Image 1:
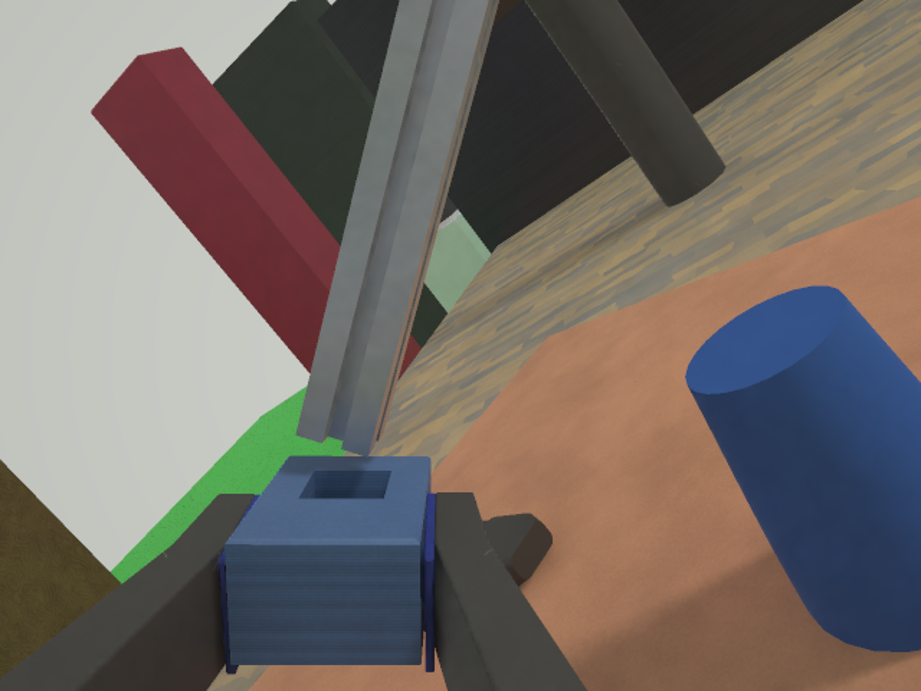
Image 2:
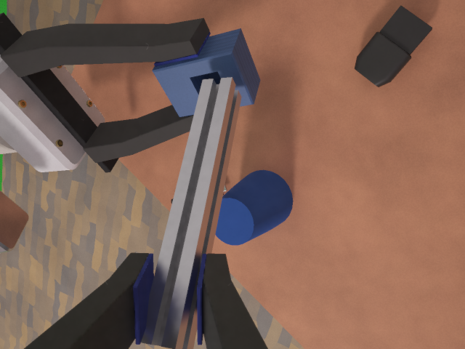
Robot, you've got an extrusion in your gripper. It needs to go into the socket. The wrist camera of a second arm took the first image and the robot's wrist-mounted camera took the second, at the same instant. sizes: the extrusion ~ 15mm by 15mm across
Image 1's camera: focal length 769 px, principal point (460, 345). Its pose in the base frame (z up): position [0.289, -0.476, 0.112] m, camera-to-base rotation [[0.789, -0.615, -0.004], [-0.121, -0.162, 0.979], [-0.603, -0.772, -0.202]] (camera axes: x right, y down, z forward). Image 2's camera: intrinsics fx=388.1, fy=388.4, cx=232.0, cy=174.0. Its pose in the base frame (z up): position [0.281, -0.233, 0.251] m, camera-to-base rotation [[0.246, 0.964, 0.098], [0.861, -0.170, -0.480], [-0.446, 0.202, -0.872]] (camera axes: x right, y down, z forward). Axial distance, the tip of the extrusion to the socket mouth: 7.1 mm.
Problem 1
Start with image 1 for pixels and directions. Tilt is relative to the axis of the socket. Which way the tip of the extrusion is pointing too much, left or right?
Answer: It points too much to the left.

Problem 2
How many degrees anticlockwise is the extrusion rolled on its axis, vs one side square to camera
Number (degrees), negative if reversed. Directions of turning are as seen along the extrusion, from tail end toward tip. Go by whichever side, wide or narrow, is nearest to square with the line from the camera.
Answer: -10.0

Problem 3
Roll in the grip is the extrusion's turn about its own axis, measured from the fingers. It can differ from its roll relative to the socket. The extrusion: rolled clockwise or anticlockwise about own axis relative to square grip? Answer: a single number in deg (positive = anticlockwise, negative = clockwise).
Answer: 19.2

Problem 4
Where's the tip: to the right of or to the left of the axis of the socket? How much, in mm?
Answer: left, 0.9 mm

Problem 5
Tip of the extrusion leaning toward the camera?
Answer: No

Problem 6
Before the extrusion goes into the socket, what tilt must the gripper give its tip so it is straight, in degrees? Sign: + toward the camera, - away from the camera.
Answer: +6.6°

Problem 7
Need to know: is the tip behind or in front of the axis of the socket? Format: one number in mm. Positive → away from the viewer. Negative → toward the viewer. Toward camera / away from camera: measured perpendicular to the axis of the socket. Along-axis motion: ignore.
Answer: 10.4

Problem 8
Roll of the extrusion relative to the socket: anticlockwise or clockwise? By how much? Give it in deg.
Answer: clockwise, 5.9°
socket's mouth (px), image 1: (347, 484)
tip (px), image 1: (341, 434)
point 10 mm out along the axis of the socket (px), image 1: (346, 434)
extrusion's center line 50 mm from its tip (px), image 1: (401, 196)
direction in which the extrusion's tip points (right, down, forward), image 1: [-0.27, 0.94, 0.23]
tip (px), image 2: (222, 88)
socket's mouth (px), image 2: (209, 87)
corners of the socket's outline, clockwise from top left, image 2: (189, 77), (217, 71), (229, 97), (202, 102)
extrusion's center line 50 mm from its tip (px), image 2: (202, 182)
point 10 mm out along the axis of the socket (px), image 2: (204, 99)
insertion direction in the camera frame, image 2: [0.20, -0.75, 0.63]
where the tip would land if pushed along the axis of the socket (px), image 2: (225, 79)
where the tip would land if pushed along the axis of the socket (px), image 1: (342, 467)
